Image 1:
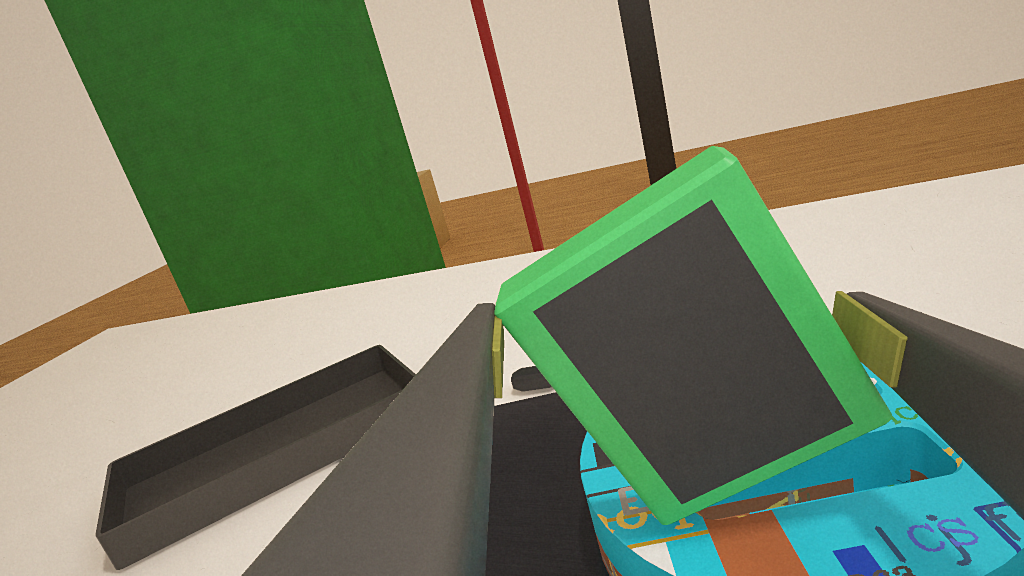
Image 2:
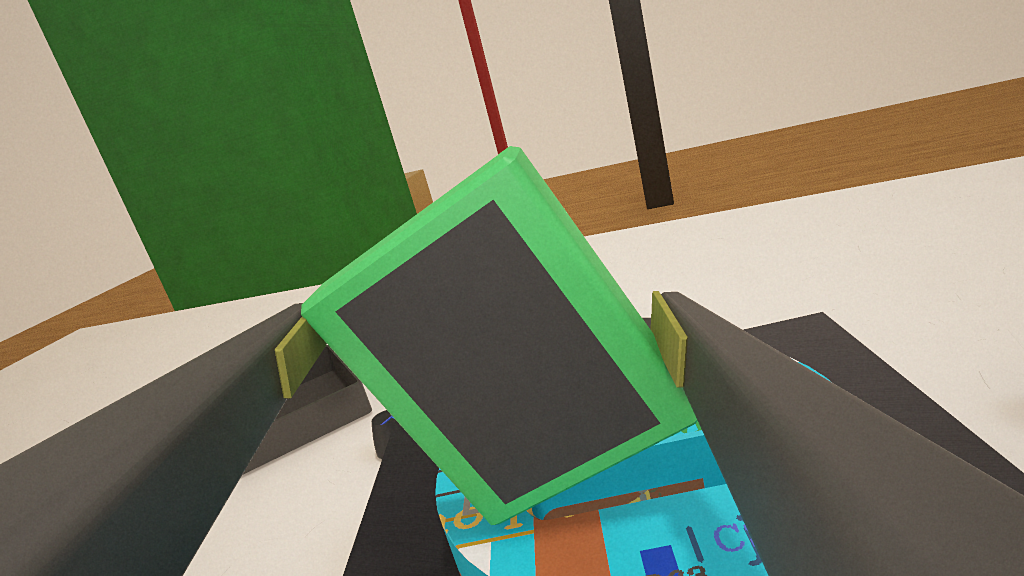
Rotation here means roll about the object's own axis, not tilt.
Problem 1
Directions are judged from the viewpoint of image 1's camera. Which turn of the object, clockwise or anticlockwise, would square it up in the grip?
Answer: anticlockwise

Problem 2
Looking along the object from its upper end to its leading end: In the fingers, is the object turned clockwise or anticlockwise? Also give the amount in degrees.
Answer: 6 degrees clockwise

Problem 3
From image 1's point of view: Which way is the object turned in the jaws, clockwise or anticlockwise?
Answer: clockwise

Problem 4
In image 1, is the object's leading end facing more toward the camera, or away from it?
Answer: away

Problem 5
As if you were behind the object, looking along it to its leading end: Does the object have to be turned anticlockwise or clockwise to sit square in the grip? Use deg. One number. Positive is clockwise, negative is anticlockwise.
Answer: -6
